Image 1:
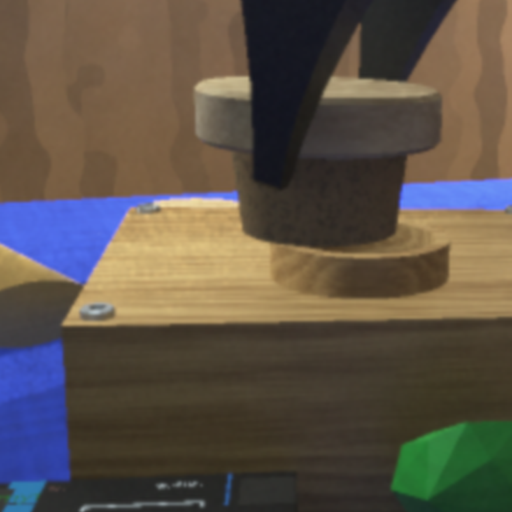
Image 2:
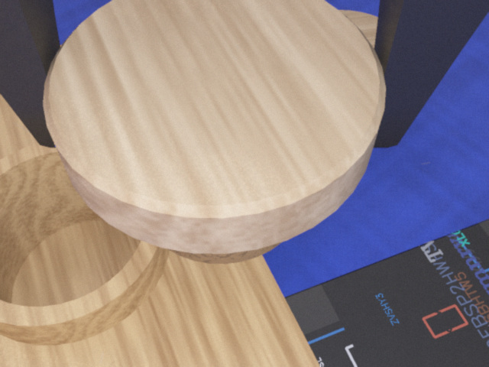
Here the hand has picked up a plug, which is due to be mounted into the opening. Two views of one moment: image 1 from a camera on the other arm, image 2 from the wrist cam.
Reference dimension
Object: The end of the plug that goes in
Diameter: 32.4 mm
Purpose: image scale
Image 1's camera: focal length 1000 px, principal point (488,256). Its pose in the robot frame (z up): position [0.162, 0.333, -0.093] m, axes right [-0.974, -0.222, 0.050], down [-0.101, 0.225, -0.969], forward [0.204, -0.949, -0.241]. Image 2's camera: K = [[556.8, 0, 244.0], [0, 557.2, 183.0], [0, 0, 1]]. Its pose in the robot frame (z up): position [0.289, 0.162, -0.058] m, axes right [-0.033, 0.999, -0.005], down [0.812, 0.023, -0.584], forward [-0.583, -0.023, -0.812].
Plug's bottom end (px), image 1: (320,228)
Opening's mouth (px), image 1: (361,235)
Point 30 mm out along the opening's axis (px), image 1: (363,101)
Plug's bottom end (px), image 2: (221,188)
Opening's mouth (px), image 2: (55,221)
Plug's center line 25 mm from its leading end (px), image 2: (215,82)
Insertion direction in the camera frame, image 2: [0.01, 0.58, 0.81]
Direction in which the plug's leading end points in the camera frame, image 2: [0.00, 0.58, 0.81]
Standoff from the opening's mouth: 8 mm
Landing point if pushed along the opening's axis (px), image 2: (223,213)
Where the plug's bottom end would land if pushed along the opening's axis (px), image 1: (319,269)
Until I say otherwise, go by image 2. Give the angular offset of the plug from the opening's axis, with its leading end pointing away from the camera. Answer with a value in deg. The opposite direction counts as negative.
0.1
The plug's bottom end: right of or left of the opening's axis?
Right
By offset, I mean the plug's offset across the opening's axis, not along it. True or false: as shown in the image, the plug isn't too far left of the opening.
True
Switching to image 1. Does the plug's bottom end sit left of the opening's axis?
Yes
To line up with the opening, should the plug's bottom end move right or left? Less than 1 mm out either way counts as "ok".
Right
